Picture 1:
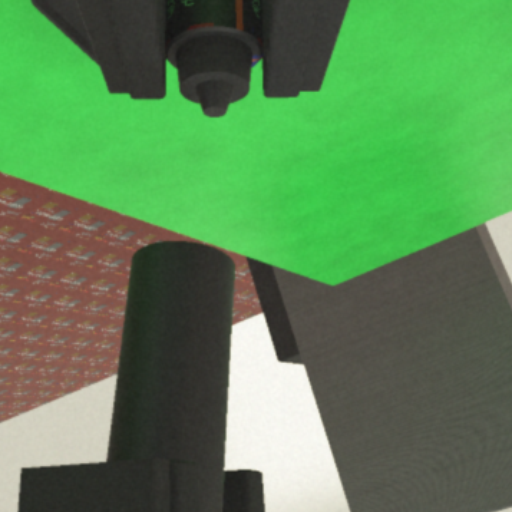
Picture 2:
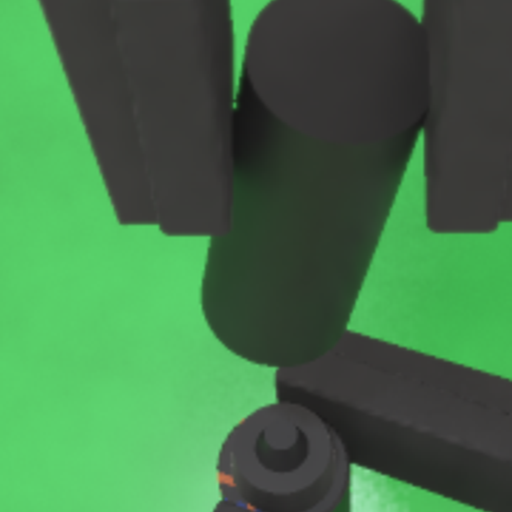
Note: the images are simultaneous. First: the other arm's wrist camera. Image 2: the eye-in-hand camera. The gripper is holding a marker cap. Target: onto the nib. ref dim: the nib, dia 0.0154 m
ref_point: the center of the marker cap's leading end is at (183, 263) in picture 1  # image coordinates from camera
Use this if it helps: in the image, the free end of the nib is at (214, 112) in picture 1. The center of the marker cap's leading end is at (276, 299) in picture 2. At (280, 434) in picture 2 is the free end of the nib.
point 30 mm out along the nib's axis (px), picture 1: (216, 262)
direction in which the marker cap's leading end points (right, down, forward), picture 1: [0.07, -0.85, 0.52]
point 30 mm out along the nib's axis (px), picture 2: (272, 343)
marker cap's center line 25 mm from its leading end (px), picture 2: (304, 197)
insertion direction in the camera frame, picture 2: [0.00, 0.40, 0.92]
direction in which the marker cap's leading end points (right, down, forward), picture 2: [-0.16, 0.40, 0.90]
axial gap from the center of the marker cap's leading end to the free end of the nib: 30 mm
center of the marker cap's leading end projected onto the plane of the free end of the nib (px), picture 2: (283, 393)
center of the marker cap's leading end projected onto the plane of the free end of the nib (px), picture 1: (184, 117)
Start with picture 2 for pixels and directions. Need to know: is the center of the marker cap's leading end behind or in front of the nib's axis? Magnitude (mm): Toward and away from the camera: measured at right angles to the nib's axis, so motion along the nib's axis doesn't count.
6 mm behind
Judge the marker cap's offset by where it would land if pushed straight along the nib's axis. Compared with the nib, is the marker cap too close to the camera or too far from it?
Too far
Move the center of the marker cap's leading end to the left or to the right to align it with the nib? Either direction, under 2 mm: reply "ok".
ok
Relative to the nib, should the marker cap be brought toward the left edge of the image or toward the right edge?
It should be brought toward the left edge.
